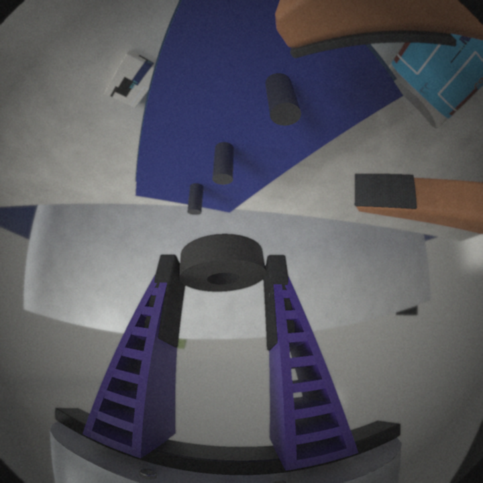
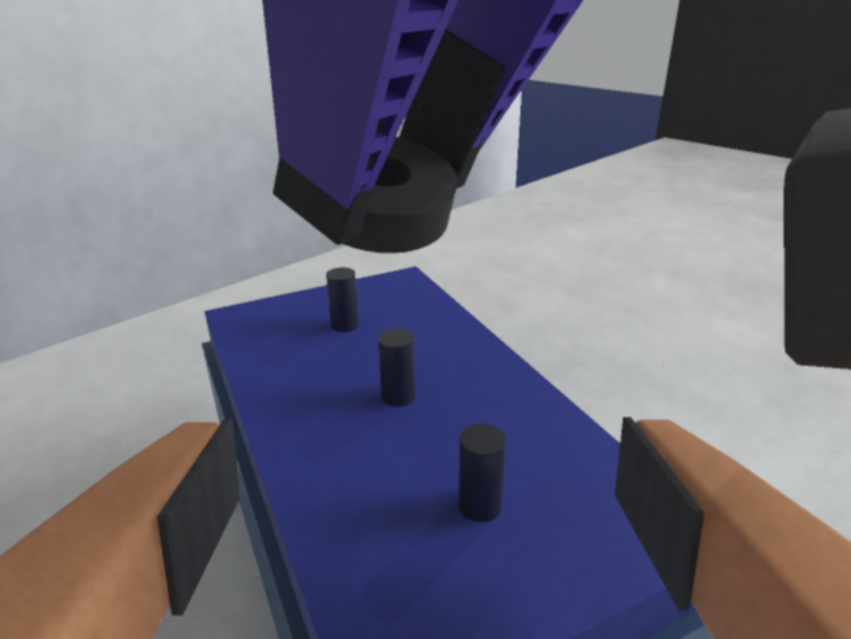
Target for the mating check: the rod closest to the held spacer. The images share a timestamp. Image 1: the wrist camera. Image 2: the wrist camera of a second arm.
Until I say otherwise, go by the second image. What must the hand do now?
Swing the held spacer's rear end 9 degrees left and 15 degrees away from the camera, pivoting on its leading end. Shift the held spacer 3.1 mm right and 2.1 mm toward the camera. Then push it straight on.
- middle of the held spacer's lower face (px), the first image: (221,256)
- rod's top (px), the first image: (222,179)
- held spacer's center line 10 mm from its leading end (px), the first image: (223,277)
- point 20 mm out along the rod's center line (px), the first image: (221,219)
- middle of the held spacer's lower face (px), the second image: (377,208)
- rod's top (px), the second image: (396,337)
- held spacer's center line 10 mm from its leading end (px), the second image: (382,172)
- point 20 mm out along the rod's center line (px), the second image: (393,269)
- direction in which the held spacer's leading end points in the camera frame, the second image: [-0.17, 0.71, 0.69]
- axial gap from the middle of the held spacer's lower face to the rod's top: 35.2 mm
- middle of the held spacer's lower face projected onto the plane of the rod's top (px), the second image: (384,333)
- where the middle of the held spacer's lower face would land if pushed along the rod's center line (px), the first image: (224,183)
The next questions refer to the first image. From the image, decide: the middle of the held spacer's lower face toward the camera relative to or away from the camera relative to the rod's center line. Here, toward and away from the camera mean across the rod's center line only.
away
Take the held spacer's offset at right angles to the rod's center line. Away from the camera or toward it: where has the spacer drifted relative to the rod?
Away from it
